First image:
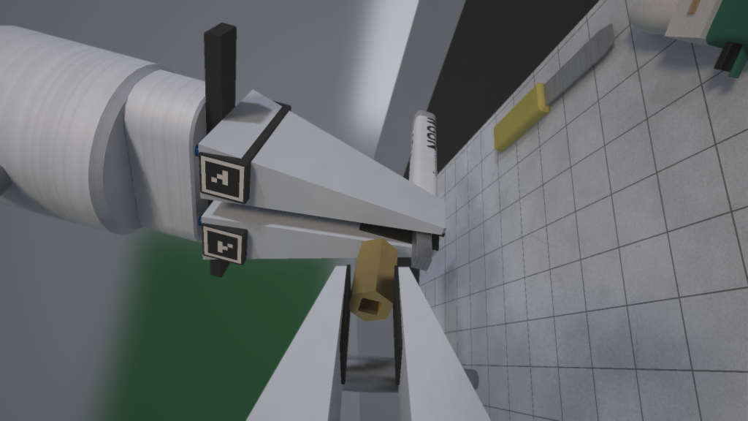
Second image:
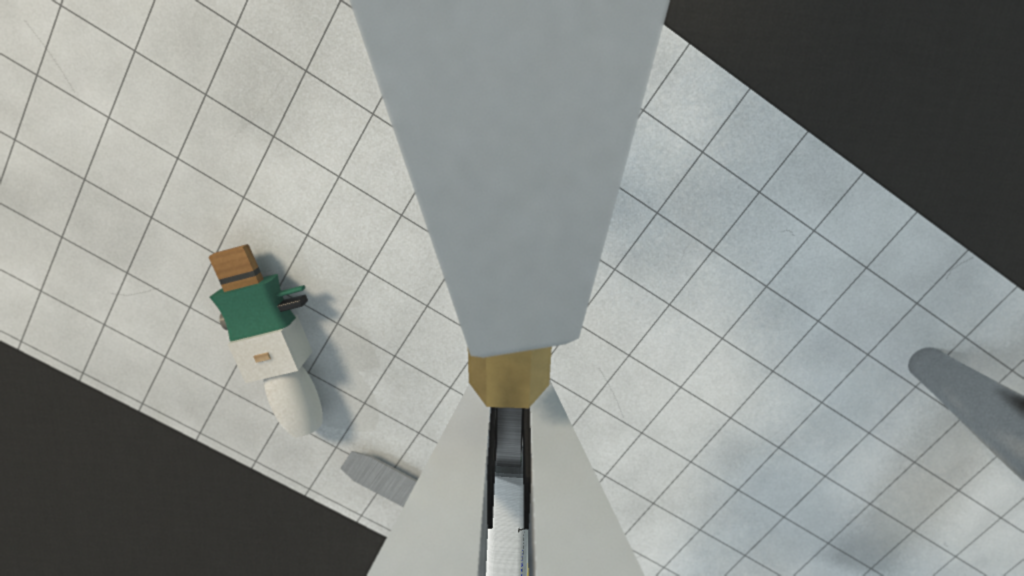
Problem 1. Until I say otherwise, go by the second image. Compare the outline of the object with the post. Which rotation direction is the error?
Counterclockwise

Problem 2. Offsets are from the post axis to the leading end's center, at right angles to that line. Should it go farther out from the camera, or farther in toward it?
Farther out from the camera, 16.9 mm.

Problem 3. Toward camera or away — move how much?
16.9 mm away from the camera.
